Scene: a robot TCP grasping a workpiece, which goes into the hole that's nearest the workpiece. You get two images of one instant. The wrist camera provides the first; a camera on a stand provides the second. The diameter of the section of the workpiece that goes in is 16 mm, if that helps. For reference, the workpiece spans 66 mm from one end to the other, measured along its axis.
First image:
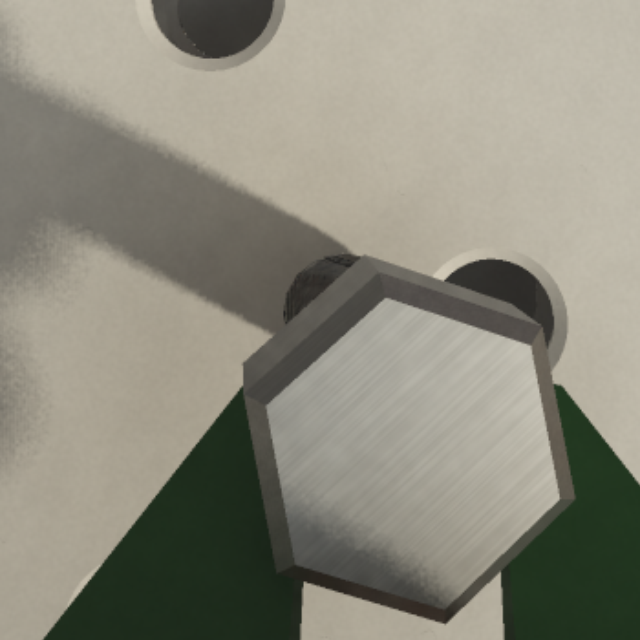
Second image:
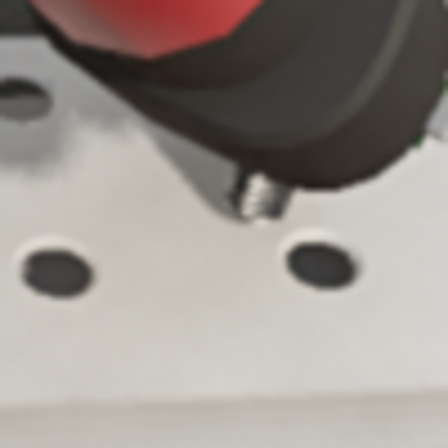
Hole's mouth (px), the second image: (321, 259)

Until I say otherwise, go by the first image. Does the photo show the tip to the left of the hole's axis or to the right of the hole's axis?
Left
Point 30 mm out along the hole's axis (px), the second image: (344, 167)
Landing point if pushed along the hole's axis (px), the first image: (344, 304)
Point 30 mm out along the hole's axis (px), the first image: (511, 377)

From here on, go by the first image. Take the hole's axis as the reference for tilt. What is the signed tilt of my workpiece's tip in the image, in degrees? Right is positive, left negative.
-8°
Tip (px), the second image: (254, 201)
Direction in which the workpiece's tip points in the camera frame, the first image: [-0.14, 0.06, 0.99]
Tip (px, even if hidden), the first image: (342, 310)
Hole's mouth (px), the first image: (491, 323)
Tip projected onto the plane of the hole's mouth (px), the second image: (251, 215)
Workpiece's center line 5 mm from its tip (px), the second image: (260, 188)

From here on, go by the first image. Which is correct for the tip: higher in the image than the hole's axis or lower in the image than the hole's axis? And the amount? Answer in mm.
Higher, 2.6 mm

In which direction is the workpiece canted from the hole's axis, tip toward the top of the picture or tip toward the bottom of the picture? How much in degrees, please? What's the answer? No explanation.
Down, 1 degree
